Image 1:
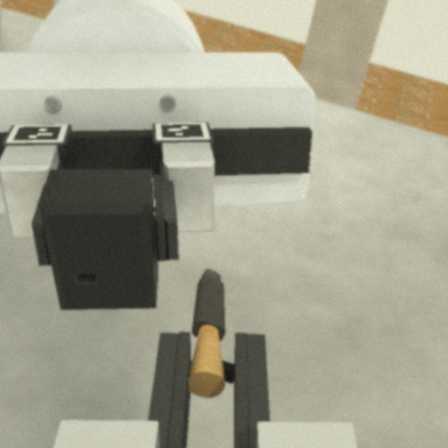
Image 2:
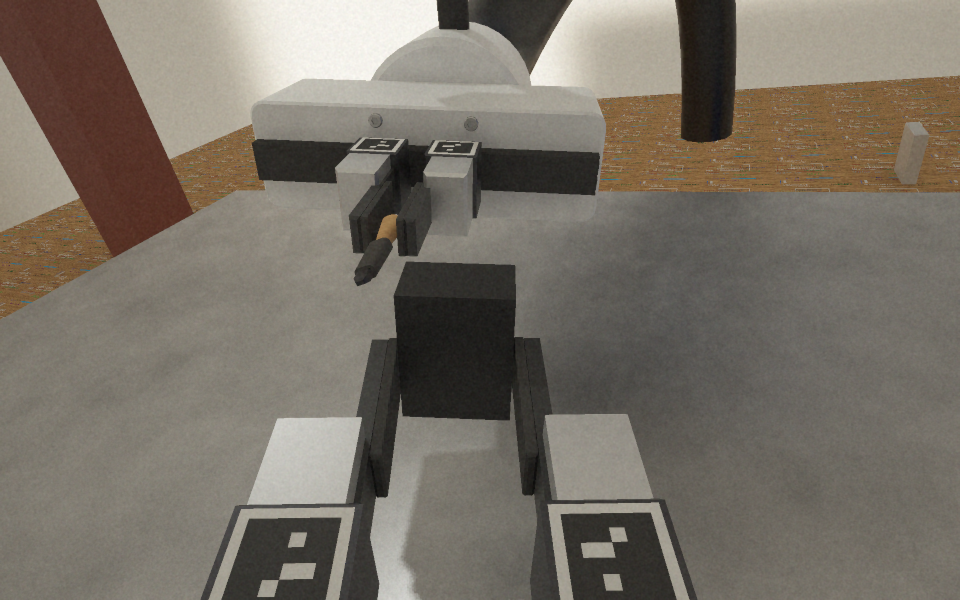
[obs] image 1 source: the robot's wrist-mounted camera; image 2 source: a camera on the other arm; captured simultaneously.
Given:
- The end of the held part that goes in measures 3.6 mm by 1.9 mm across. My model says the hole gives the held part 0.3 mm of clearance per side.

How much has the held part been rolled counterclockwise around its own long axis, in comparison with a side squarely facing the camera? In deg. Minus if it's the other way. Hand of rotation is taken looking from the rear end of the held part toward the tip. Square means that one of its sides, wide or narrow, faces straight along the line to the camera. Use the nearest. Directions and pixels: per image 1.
-21

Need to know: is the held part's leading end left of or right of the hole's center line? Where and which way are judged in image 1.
right

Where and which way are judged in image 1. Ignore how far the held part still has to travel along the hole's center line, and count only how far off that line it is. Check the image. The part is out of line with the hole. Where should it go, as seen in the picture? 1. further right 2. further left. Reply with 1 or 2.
2

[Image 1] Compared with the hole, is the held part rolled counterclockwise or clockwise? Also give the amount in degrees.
clockwise, 23 degrees

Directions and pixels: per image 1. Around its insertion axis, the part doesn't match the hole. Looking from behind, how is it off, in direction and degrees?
Clockwise by 23°

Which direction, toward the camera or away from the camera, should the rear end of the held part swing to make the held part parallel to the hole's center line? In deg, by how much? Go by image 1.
away, 1 degree

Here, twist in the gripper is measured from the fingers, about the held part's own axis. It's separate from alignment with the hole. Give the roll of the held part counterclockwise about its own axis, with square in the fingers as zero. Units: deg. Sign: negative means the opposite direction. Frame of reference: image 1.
-23

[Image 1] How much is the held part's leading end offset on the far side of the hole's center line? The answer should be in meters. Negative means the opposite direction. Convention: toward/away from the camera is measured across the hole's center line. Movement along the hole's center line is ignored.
-0.0112

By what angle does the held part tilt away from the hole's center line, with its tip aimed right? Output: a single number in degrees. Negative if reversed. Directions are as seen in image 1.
3

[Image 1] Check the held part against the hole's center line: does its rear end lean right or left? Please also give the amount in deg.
left, 3 degrees
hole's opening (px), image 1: (86, 278)
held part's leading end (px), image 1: (211, 271)
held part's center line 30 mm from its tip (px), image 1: (206, 372)
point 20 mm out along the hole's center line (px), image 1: (73, 340)
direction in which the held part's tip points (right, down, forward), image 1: [-0.02, -0.62, 0.78]
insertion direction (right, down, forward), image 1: [-0.08, -0.65, 0.76]
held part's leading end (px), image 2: (360, 283)
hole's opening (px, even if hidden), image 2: (477, 334)
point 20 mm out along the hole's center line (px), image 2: (481, 291)
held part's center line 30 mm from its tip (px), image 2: (390, 229)
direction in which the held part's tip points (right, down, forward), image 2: [-0.10, 0.52, -0.85]
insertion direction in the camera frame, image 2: [-0.04, 0.50, -0.87]
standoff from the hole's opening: 0.0081 m
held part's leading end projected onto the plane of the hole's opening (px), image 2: (351, 300)
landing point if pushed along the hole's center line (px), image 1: (210, 249)
